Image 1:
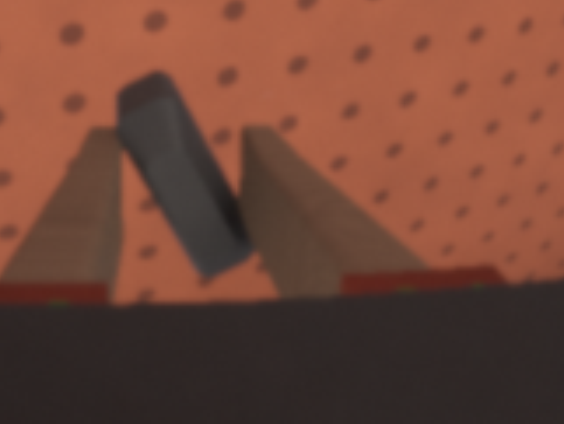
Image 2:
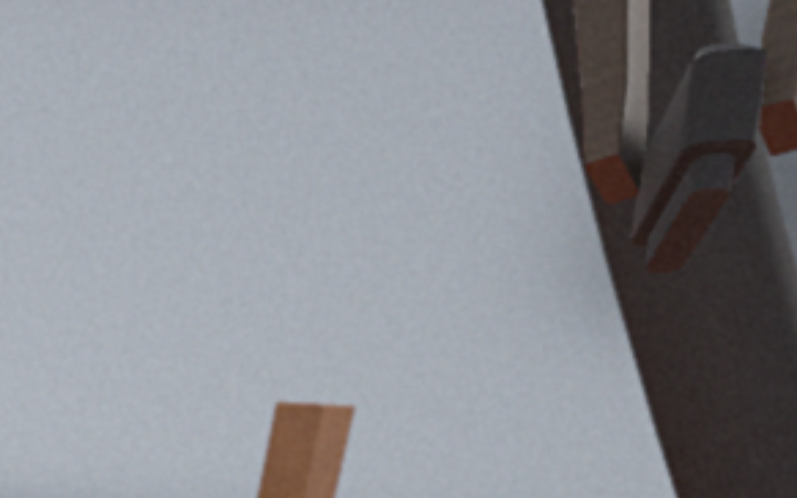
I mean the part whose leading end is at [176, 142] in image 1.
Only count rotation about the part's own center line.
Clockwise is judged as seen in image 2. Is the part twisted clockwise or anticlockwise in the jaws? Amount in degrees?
28° clockwise
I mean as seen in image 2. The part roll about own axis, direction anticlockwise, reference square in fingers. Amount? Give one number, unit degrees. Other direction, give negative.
-28
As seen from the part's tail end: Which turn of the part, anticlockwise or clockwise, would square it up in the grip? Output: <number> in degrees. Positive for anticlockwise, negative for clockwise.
-28
